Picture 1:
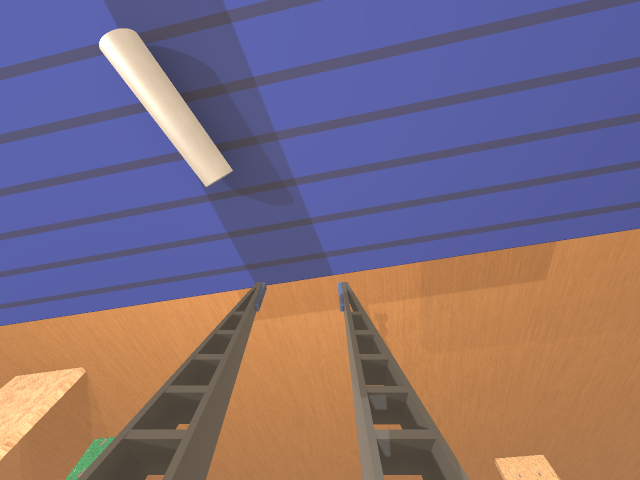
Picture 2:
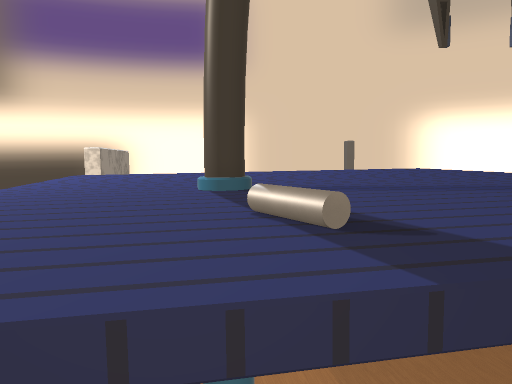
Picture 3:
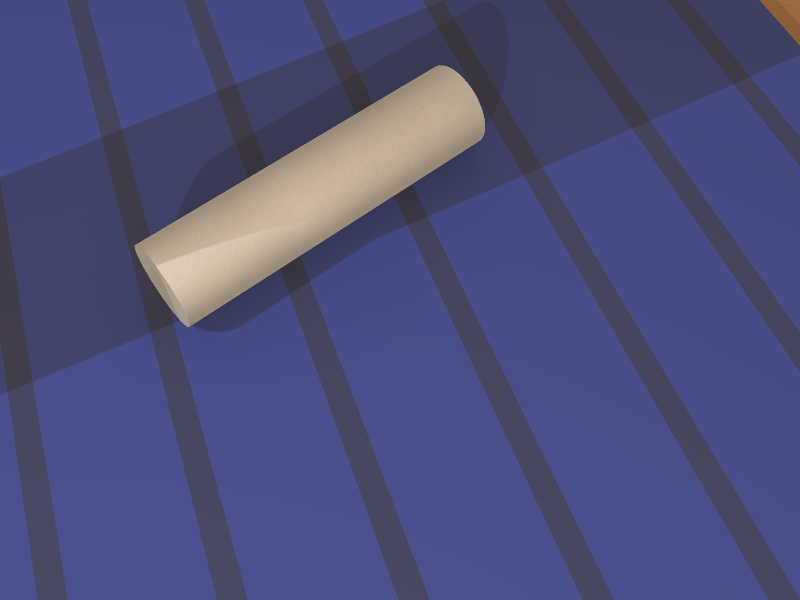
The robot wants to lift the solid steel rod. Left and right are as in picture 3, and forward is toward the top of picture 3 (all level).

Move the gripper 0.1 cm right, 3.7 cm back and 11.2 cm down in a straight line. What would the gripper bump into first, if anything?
Nothing
